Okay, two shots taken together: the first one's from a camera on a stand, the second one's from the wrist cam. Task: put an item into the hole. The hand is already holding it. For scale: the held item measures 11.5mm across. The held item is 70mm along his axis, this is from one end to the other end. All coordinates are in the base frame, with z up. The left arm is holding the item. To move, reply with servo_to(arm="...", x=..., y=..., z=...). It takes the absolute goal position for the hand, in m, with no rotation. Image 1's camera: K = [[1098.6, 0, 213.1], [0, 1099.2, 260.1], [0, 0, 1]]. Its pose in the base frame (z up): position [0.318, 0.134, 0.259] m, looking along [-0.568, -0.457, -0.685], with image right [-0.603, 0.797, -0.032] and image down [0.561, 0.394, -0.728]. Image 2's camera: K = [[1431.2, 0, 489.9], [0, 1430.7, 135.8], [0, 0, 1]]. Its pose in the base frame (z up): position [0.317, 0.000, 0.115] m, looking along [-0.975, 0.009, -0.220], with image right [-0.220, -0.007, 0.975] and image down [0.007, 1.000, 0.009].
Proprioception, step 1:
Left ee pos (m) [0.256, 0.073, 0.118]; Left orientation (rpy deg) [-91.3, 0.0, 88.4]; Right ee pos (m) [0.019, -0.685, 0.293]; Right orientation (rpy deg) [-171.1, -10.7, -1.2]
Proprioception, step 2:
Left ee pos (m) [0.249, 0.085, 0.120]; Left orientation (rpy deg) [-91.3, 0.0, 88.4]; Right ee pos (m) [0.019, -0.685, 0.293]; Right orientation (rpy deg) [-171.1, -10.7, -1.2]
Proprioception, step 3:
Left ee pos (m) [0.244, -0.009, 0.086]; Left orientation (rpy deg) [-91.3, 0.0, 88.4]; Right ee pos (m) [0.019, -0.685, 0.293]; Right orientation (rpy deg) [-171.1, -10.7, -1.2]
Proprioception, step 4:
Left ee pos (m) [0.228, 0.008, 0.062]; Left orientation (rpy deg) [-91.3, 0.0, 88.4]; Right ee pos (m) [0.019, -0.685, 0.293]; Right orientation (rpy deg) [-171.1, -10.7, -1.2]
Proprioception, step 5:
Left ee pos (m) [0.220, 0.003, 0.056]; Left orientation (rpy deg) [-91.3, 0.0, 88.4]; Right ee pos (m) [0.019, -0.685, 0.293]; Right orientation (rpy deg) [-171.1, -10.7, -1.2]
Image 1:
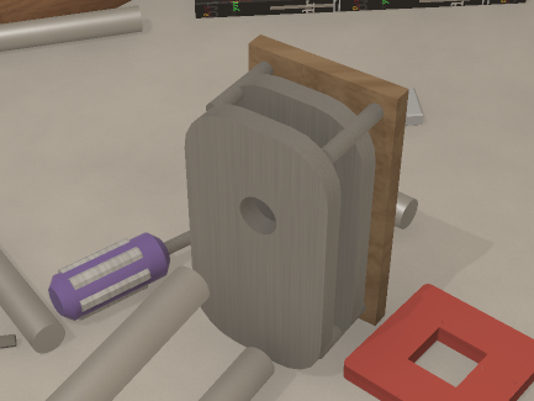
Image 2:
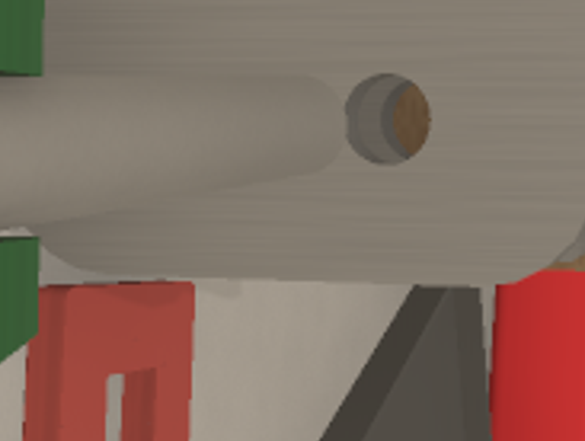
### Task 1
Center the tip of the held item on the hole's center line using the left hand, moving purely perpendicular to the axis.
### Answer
servo_to(arm="left", x=0.220, y=0.002, z=0.057)
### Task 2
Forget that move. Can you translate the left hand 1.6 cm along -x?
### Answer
servo_to(arm="left", x=0.204, y=0.003, z=0.056)
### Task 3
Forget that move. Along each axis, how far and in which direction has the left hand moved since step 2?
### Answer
[-0.029, -0.082, -0.064]
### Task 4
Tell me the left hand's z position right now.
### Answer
0.056 m
